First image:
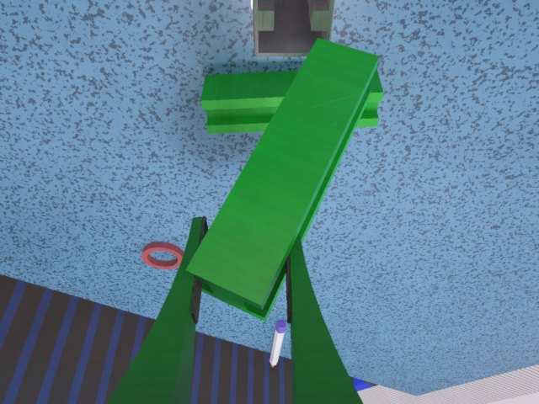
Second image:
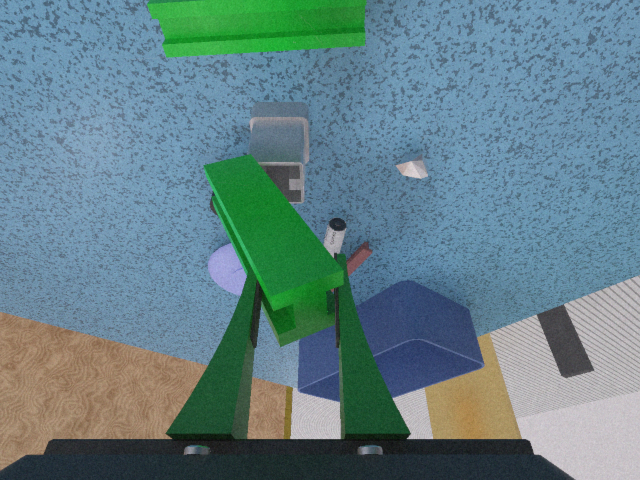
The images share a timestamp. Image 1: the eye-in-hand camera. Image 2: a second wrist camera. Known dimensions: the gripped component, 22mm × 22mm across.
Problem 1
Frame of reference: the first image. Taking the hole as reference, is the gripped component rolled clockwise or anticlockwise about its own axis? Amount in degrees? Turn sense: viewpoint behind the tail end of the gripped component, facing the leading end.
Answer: 0°
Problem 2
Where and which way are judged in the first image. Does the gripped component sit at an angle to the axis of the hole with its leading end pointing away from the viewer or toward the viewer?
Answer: toward
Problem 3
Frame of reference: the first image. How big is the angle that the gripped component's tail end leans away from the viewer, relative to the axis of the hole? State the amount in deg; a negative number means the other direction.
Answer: 9
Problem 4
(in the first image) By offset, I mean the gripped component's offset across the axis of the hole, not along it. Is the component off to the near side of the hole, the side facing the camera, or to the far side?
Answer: far
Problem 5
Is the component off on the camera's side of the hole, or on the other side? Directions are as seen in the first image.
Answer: the other side
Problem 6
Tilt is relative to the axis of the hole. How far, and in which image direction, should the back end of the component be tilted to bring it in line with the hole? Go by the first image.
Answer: 28° to the right
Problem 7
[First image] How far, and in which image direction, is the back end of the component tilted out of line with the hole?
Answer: 28° to the left
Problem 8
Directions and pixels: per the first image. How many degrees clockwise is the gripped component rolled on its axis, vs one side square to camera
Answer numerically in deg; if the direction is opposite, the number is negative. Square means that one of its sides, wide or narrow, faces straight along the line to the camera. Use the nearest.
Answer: -13
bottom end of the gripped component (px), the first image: (344, 70)
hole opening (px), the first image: (293, 21)
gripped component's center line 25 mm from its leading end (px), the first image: (318, 121)
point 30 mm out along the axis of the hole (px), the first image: (296, 69)
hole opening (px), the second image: (276, 184)
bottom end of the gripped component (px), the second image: (232, 180)
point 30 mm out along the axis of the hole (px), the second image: (271, 228)
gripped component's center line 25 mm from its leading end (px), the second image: (247, 205)
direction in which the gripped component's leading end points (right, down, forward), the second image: [-0.43, -0.53, 0.73]
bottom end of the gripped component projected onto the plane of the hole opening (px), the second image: (235, 165)
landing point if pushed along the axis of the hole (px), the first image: (341, 52)
